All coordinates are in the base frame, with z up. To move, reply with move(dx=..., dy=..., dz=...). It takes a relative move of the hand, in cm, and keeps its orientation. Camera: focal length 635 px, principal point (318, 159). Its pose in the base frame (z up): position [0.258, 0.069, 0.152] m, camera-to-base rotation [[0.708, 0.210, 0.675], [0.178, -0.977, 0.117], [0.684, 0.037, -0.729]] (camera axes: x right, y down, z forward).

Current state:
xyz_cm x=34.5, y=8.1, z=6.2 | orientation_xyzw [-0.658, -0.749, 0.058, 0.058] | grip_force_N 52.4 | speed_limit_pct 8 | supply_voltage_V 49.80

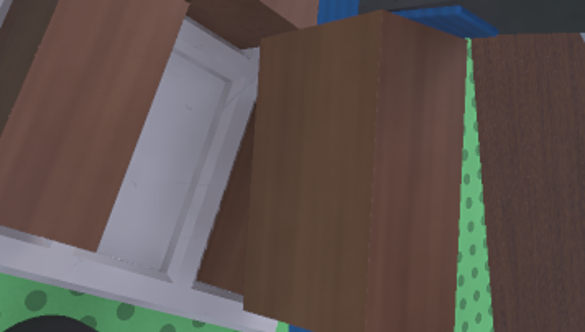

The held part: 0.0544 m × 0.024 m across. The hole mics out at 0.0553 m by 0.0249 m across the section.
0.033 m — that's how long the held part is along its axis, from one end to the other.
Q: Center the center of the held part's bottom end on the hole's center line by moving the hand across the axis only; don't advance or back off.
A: move(dx=-0.7, dy=0.1, dz=0.0)
